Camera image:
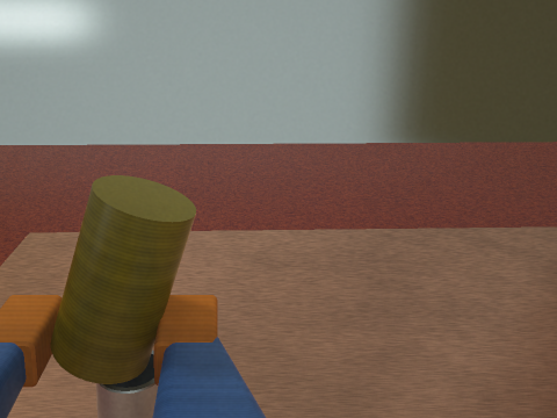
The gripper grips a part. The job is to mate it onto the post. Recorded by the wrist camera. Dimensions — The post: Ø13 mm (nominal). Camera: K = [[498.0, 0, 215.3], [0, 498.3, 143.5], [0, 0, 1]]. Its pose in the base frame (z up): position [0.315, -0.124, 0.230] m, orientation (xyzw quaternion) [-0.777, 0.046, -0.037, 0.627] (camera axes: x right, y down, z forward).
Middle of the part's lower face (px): x=100, y=348
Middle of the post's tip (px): x=131, y=367
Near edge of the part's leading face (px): x=99, y=385
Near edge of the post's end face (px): x=133, y=391
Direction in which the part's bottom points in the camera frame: [-0.30, 0.93, 0.22]
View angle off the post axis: 54 degrees
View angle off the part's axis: 53 degrees
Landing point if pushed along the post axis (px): x=101, y=367
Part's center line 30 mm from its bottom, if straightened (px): x=92, y=192

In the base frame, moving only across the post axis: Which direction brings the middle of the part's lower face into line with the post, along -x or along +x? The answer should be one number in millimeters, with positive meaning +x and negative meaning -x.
5.4

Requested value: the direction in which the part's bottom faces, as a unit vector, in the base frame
[-0.29, 0.05, -0.95]

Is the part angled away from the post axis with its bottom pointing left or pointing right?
Left

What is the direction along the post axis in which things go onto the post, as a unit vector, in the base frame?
[0.00, 0.00, -1.00]

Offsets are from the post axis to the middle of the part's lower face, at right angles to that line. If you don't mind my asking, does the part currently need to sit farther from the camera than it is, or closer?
closer

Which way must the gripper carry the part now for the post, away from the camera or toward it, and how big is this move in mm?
Toward the camera, 1.2 mm.

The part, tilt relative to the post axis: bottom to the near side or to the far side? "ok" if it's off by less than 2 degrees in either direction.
Far side

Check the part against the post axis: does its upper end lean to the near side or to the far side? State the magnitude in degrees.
Near side, 5 degrees

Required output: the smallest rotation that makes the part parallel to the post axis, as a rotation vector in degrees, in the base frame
[-3, -17, 0]

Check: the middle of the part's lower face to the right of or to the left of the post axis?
Left
